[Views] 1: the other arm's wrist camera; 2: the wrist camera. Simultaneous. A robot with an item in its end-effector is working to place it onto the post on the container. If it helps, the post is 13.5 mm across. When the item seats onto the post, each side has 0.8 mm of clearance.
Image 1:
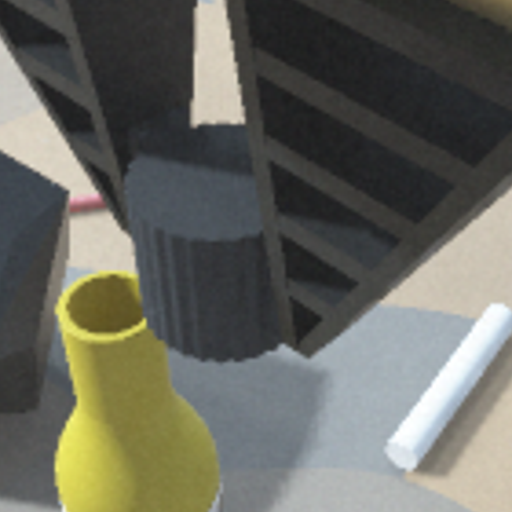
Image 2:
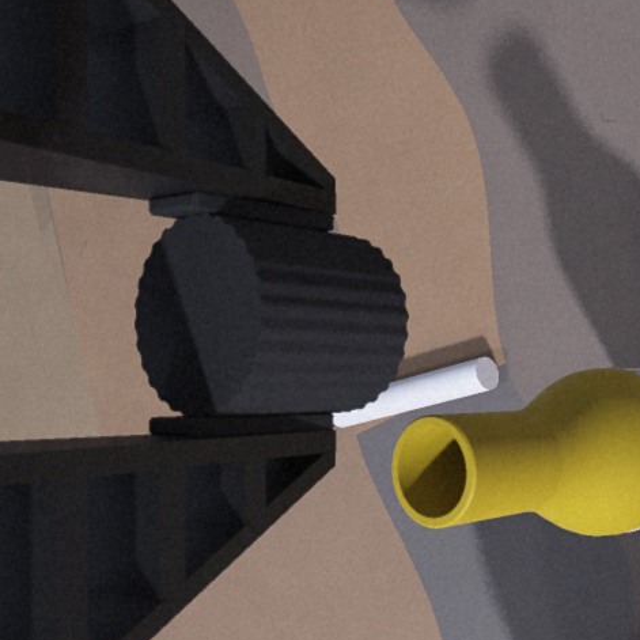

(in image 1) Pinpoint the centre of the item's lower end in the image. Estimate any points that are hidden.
[225, 301]
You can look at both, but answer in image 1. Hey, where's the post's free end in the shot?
[108, 304]
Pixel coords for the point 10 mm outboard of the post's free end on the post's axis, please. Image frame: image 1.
[98, 245]
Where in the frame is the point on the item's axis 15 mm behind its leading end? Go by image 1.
[219, 201]
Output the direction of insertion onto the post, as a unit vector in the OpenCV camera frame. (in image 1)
[0.00, 0.60, 0.80]
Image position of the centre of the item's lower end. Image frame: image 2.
[344, 324]
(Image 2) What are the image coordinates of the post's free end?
[431, 471]
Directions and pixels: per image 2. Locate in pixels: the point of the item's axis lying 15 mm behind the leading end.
[224, 317]
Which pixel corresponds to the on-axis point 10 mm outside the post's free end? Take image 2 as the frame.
[365, 479]
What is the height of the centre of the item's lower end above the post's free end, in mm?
8.5 mm
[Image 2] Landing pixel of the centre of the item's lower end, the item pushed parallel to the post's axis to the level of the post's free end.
[400, 327]
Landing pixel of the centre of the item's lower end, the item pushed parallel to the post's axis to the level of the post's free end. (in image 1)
[228, 350]
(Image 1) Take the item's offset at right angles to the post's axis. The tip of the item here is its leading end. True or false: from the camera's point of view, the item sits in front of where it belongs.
True
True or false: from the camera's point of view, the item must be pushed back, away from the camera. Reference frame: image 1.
True
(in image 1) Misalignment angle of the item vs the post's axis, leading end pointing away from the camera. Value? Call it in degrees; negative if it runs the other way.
0
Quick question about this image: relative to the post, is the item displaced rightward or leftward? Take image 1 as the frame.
It's displaced rightward.
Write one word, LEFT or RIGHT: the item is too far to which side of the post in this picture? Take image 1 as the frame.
RIGHT
